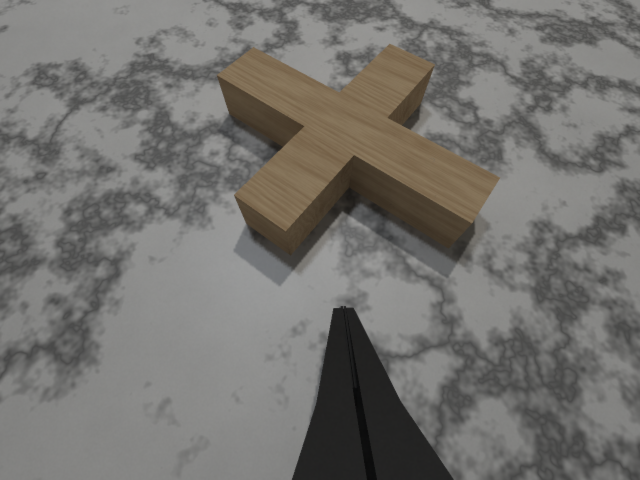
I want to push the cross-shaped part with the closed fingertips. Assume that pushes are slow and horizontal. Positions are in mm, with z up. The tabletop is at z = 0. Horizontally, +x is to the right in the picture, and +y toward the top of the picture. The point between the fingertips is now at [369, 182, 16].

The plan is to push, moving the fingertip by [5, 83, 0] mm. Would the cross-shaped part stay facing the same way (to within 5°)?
Yes.
